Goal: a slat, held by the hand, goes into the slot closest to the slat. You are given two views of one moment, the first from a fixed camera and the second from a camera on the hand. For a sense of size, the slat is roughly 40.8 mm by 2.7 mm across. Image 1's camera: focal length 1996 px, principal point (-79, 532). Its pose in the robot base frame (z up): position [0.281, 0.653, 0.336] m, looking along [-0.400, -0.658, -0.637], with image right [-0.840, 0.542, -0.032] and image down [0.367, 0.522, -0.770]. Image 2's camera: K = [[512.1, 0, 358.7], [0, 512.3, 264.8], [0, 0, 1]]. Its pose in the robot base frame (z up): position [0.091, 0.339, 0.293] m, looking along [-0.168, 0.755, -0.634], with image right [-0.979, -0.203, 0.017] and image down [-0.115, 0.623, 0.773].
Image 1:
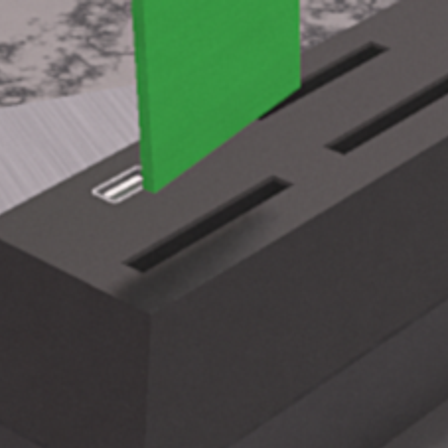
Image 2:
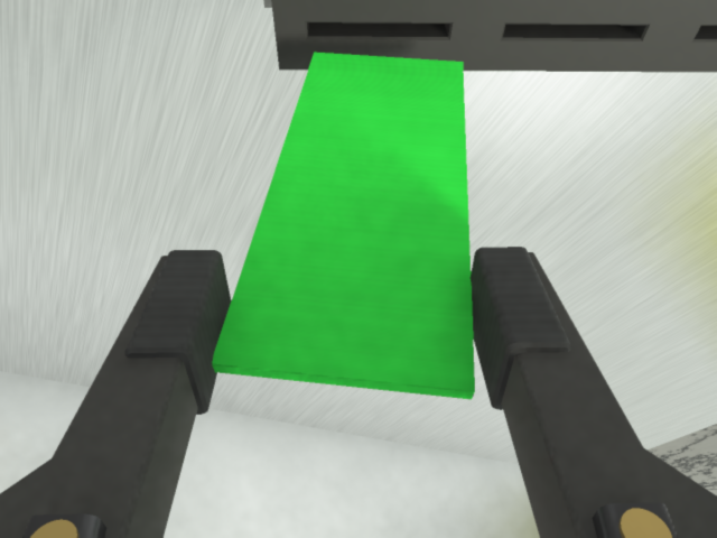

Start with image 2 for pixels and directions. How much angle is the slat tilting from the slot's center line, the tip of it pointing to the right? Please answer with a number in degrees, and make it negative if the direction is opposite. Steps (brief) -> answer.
Tip at (387, 61)
50 mm back along its center line: (370, 181)
If it were straight, that would be at (400, 183)
The difference has a component of 29.5 px to the left
At about 4.7 px/mm, that's 29.5 / 4.7 = 6.3 mm
Its back end leans asin(6.3 / 50) = 7° that way, so its tip points to the right
Final answer: 7
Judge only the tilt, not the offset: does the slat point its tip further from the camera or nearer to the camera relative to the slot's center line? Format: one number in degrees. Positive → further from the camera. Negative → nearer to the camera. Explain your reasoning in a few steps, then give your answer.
Tip at (387, 61)
50 mm back along its center line: (370, 181)
If it were straight, that would be at (400, 183)
The difference has a component of 4.2 px nearer to the camera
At about 3.55 px/mm, that's 4.2 / 3.55 = 1.2 mm
Its back end leans asin(1.2 / 50) = 1° that way, so its tip points further from the camera
Final answer: 1
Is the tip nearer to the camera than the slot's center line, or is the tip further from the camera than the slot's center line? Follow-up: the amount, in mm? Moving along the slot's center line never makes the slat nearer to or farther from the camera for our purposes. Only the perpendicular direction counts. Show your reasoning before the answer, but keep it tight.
Image 2: tip at (387, 61), slot at (378, 30)
Image 1: tip at (222, 137), slot at (209, 222)
Let g be the gap along the axis, d the offset away from image 2's camera, and s the offset to the right in image 2
s ≈ 1.8 mm
In image 2 it looks 7.8 mm out along the axis: 0.44 g + 0.9 d - 0.01 s = 7.8
In image 1 it looks 15.2 mm out along the axis: 0.86 g - 0.25 d + 0.44 s = 15.2
Solving: g = 16.9 mm, d = 0.4 mm
Final answer: further, 0.4 mm
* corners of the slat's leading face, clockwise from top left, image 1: (142, 189), (287, 83), (299, 87), (154, 194)
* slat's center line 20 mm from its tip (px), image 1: (220, 39)
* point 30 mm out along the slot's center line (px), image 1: (220, 74)
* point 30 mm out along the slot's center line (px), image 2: (383, 87)
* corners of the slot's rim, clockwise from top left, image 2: (306, 23), (450, 24), (448, 38), (307, 37)
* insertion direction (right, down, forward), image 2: [-0.02, -0.77, 0.63]
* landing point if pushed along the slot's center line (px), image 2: (384, 31)
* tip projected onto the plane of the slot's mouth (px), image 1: (217, 219)
